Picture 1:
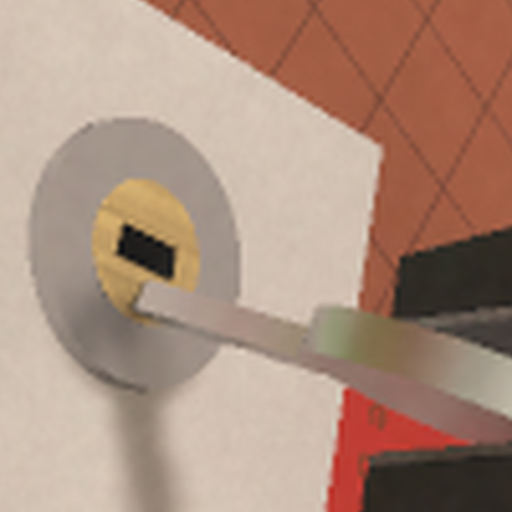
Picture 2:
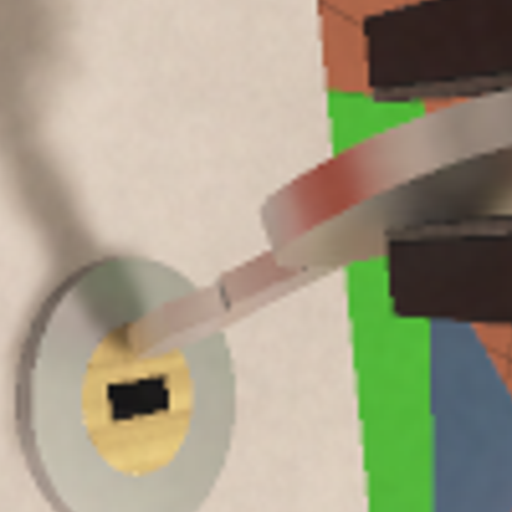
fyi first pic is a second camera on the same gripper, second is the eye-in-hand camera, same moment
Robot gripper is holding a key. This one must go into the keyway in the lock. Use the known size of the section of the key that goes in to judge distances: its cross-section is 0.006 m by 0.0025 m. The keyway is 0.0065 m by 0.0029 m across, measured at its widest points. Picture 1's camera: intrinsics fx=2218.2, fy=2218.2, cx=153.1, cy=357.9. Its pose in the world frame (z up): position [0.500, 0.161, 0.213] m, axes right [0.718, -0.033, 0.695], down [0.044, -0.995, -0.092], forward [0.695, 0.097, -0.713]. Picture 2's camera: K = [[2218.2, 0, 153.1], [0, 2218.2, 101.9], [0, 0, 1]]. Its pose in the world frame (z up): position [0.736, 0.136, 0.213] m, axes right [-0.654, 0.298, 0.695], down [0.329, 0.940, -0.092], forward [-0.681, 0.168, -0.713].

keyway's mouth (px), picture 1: [147, 252]
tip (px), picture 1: [142, 299]
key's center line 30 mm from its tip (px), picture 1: [416, 382]
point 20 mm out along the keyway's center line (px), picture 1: [331, 218]
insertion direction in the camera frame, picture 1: [-0.70, 0.09, 0.71]
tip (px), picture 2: [138, 345]
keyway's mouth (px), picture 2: [138, 398]
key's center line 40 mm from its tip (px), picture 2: [491, 159]
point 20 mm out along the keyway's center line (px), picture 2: [328, 399]
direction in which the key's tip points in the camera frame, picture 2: [-0.59, 0.39, 0.71]
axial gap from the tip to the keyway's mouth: 0.6 mm
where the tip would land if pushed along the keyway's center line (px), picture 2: [133, 345]
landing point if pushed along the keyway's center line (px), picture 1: [137, 300]
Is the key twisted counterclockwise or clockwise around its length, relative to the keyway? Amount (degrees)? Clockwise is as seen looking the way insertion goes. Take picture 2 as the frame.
clockwise, 0.4°
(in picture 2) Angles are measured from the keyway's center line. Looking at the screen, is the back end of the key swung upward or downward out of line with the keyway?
upward
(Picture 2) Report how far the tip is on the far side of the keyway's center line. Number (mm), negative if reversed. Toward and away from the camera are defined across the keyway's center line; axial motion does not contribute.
-0.5
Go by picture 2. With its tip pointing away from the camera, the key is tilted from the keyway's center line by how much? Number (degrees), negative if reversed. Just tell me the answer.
5.8
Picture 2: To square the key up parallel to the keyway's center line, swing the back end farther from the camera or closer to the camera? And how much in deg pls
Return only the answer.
farther, 5.8°
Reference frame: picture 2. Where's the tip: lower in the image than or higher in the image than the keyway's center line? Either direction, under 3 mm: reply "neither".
higher
